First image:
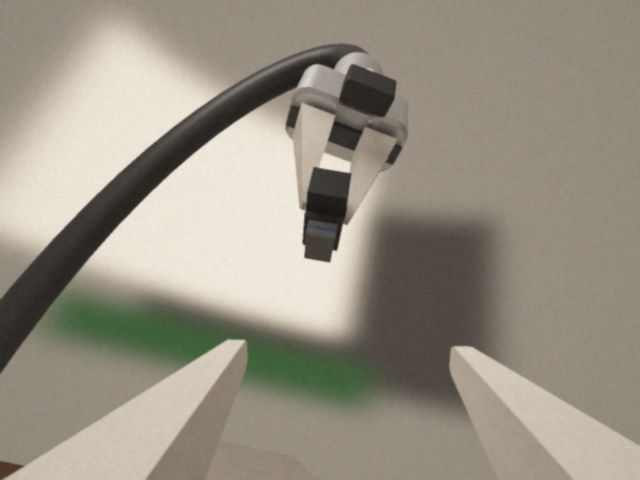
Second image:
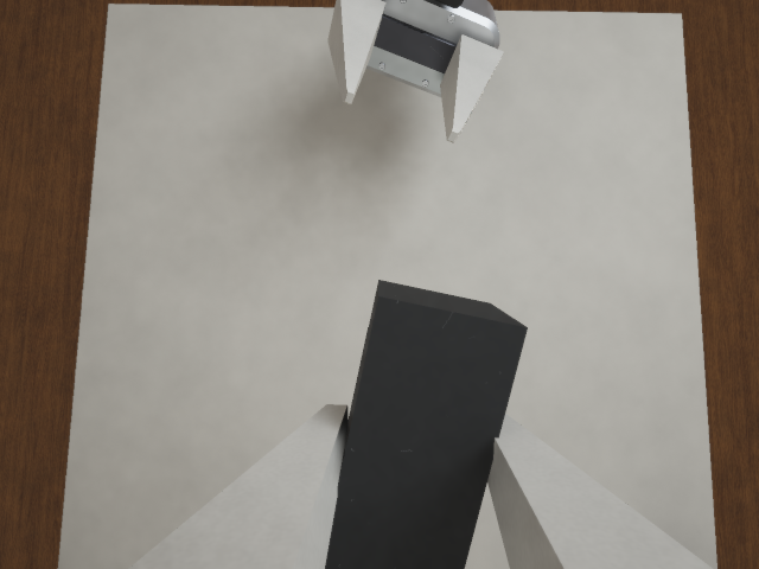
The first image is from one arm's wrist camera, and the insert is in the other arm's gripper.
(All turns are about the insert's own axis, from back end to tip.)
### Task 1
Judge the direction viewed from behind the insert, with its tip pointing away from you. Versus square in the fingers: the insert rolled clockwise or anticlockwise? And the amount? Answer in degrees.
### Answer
clockwise, 11.3°
